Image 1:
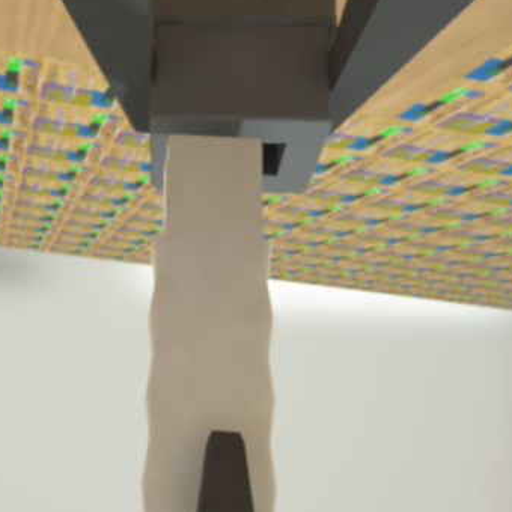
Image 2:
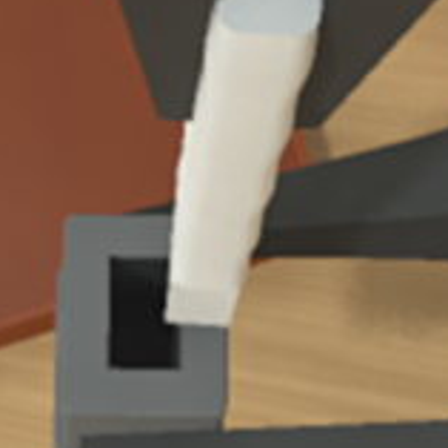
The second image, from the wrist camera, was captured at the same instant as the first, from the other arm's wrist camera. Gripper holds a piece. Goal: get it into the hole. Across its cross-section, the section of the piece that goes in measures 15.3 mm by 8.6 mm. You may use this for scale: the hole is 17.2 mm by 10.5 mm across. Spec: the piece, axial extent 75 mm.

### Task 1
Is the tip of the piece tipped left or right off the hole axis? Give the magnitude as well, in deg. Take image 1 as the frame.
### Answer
left, 1 deg

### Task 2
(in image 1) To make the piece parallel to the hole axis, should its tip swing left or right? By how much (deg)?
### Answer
right, 1 deg

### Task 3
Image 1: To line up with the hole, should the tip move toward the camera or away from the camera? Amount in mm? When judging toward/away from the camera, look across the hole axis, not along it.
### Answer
away, 8.0 mm

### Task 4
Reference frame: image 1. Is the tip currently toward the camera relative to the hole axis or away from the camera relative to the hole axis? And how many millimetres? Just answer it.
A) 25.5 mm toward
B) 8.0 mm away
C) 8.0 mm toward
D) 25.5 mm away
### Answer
C

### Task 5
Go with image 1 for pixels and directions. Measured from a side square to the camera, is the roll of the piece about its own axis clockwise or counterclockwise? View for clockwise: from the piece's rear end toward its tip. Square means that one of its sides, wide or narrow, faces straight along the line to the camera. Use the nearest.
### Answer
clockwise
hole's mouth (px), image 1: [233, 158]
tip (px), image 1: [211, 150]
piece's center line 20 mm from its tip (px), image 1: [210, 257]
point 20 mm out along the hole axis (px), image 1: [232, 258]
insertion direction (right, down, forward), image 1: [0.07, -0.94, 0.33]
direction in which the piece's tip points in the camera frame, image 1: [0.05, -0.94, 0.33]
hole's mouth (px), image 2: [144, 312]
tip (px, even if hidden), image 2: [200, 274]
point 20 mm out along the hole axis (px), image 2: [151, 256]
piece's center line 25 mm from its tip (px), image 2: [217, 197]
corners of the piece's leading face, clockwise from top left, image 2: [175, 224], [232, 227], [226, 325], [168, 320]
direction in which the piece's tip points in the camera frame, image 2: [0.04, 0.20, 0.98]
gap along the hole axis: 3.6 mm
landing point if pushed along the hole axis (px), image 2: [198, 283]
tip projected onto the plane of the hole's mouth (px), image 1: [212, 132]
